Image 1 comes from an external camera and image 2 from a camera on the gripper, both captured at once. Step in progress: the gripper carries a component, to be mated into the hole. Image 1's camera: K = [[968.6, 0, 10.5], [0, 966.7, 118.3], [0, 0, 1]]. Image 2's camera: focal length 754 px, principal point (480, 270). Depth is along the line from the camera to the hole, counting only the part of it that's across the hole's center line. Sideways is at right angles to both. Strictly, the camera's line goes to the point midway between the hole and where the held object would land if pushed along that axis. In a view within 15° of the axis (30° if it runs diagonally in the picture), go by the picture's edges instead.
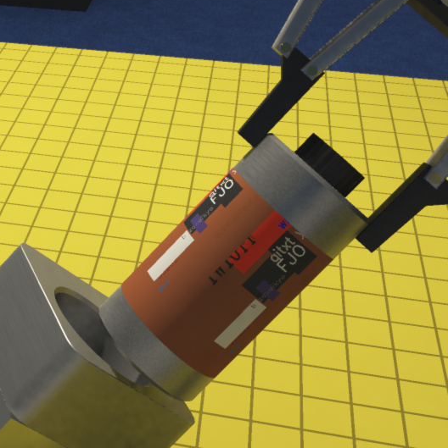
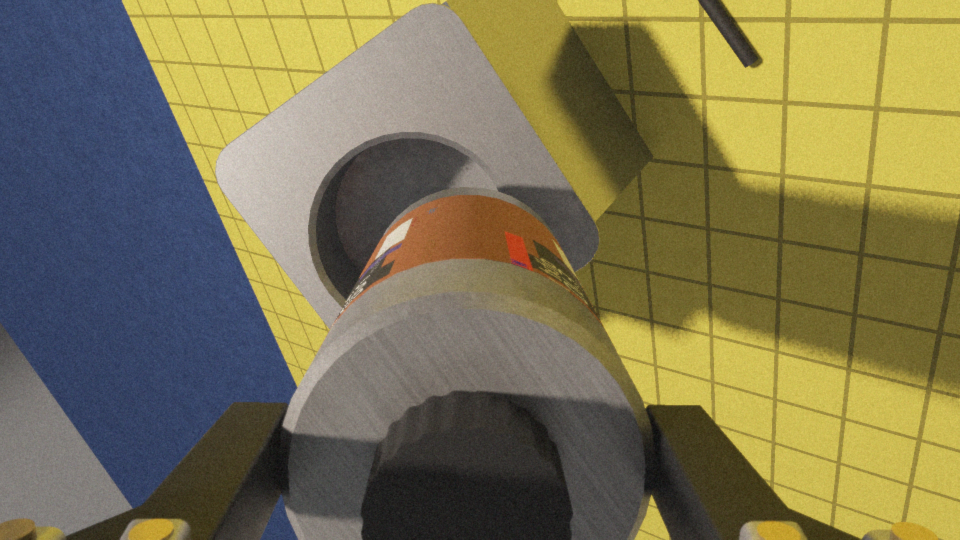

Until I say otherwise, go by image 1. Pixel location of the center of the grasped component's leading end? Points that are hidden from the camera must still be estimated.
(143, 354)
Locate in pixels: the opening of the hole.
(104, 335)
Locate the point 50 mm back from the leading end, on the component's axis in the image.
(218, 278)
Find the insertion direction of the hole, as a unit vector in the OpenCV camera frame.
[-0.66, 0.74, 0.17]
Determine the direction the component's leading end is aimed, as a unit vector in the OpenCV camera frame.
[-0.66, 0.74, 0.17]
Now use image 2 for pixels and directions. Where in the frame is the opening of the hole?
(412, 236)
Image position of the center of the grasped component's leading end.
(468, 283)
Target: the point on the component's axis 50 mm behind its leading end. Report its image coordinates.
(468, 338)
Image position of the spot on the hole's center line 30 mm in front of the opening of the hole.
(403, 259)
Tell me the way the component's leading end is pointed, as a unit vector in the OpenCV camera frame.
[-0.01, -0.24, 0.97]
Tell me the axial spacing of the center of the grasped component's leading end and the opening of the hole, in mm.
9 mm
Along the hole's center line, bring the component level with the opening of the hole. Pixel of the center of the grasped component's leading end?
(468, 275)
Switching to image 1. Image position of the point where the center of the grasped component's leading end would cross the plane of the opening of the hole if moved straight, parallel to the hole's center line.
(129, 368)
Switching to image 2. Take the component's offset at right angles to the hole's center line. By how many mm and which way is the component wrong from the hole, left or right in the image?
17 mm right
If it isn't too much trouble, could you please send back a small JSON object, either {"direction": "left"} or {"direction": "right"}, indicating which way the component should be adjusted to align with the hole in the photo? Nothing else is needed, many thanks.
{"direction": "left"}
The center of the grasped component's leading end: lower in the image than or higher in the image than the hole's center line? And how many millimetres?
Lower, 12 mm
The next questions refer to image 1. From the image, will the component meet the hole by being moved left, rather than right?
Yes
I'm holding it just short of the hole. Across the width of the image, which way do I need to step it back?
To the left.
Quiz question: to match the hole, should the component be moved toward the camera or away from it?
Away from it
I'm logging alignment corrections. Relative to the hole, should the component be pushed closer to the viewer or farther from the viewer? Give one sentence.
It should be pushed farther from the viewer.
